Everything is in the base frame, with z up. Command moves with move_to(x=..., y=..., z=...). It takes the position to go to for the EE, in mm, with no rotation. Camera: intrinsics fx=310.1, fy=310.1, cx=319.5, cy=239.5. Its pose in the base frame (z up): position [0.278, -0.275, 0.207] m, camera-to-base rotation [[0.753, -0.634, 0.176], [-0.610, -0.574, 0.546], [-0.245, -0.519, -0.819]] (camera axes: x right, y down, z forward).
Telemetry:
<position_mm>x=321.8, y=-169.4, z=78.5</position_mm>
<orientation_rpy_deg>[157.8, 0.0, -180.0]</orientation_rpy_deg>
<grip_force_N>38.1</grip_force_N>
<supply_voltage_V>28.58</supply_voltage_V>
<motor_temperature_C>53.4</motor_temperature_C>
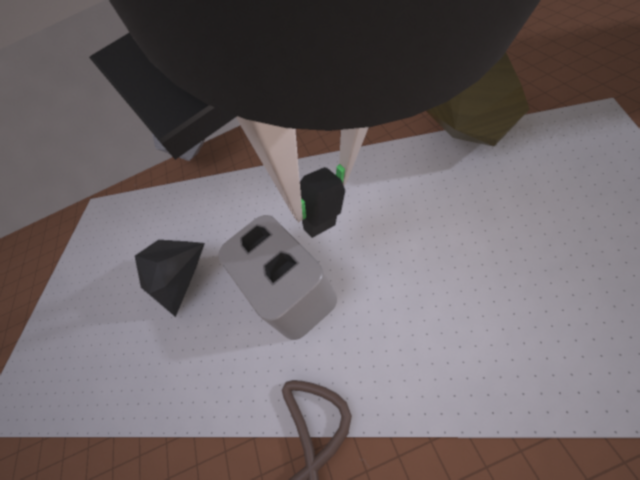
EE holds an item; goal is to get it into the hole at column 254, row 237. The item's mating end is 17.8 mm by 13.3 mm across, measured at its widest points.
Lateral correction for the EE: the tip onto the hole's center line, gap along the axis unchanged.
move_to(x=289.5, y=-139.4, z=78.5)
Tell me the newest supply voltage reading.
28.58 V
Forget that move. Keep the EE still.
move_to(x=321.8, y=-169.4, z=78.5)
